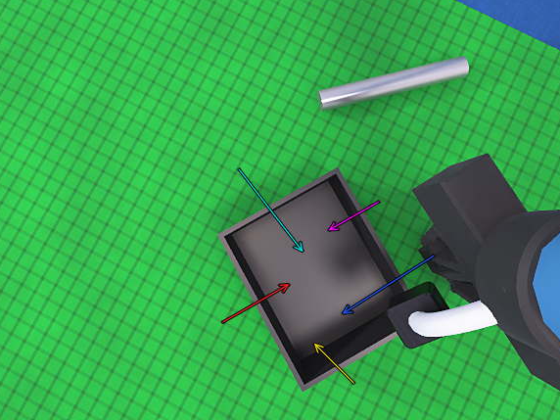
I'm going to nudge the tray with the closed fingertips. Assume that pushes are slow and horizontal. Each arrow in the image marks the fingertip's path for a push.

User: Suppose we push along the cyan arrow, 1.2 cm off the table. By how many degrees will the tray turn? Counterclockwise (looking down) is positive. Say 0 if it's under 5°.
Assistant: 0
